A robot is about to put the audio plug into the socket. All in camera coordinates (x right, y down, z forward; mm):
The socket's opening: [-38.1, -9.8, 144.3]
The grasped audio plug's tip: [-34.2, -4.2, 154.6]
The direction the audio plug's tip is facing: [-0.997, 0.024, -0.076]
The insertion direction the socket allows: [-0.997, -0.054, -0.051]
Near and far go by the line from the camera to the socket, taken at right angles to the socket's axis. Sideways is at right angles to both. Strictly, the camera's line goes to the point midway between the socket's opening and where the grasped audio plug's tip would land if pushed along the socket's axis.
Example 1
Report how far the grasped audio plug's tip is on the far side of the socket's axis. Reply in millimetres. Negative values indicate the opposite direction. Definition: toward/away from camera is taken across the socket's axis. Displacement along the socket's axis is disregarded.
9.9
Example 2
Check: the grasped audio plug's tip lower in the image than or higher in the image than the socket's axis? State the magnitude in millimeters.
5.7 mm lower
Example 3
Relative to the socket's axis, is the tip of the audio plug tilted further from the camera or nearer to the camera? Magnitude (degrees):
2 deg nearer
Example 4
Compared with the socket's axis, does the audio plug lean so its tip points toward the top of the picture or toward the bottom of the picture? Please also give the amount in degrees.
4 deg down
